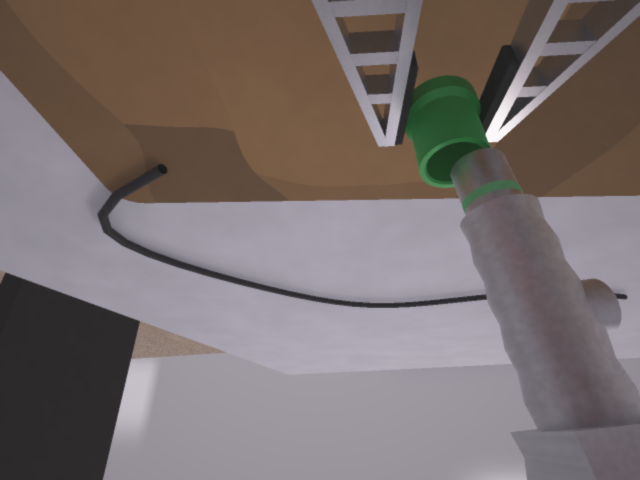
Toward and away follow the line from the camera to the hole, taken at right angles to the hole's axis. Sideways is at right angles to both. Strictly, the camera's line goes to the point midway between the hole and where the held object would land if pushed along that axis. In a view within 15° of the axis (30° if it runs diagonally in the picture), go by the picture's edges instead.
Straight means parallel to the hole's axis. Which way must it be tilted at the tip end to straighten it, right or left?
right

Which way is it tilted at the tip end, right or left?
left

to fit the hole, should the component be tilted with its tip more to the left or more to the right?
right

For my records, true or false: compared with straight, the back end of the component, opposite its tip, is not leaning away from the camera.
False

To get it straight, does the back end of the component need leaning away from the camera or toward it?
Toward the camera

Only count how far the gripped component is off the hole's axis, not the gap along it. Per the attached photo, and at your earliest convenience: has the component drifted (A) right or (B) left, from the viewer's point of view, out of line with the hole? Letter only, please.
A

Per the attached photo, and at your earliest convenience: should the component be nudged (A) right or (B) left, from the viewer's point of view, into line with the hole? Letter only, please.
B

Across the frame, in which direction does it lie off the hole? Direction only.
right
